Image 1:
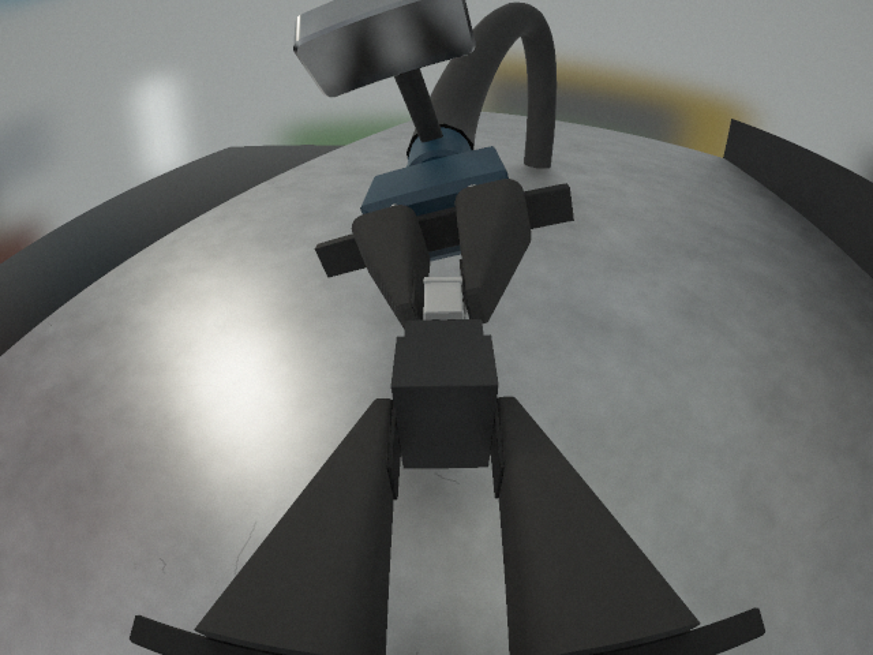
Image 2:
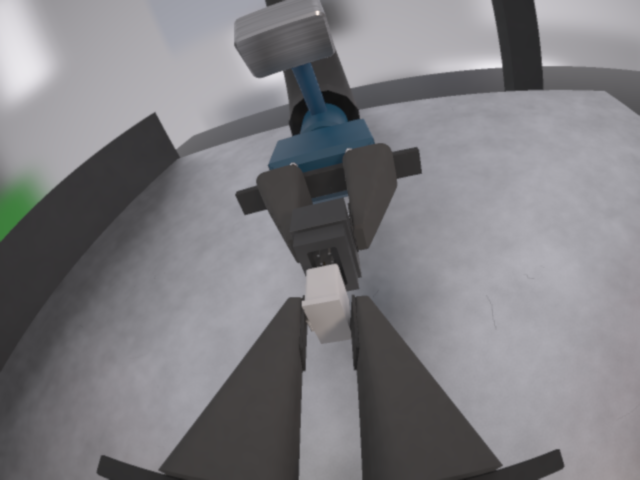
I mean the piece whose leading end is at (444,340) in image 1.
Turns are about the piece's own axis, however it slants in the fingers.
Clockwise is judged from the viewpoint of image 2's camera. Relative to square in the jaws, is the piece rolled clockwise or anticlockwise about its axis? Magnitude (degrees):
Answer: 14° anticlockwise
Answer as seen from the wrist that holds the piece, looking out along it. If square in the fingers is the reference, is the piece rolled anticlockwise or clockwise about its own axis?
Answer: anticlockwise
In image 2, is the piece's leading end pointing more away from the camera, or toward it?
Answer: away
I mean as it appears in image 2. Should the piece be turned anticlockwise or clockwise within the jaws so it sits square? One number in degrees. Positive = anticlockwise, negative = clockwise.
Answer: -14
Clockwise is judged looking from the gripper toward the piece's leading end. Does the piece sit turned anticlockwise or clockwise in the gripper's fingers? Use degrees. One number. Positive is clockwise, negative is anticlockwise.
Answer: -14
